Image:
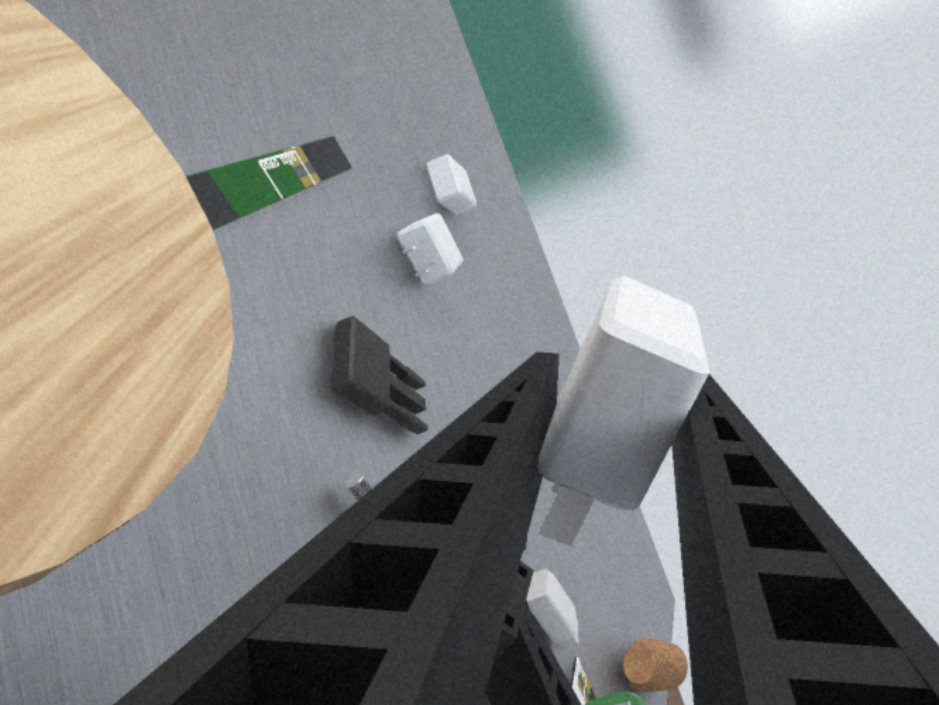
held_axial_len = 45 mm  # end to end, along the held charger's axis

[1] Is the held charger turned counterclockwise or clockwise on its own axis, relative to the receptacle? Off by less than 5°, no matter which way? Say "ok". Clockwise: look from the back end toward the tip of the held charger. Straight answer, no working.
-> ok
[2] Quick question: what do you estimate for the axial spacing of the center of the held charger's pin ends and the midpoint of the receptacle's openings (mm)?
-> 15 mm
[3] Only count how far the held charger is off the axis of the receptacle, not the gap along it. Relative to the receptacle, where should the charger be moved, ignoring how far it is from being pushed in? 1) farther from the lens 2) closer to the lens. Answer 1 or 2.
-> 2
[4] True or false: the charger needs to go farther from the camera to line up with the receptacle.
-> False
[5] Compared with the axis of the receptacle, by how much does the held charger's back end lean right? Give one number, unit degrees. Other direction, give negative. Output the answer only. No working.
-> -14.3
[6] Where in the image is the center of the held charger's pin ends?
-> (560, 516)
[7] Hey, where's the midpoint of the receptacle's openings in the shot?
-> (505, 586)
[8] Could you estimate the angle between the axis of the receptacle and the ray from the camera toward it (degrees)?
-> 53.9°
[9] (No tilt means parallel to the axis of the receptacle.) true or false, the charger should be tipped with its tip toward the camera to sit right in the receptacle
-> true
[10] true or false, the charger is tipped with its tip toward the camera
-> false
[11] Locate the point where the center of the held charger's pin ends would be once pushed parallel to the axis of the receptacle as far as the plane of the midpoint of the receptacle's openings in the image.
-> (511, 569)
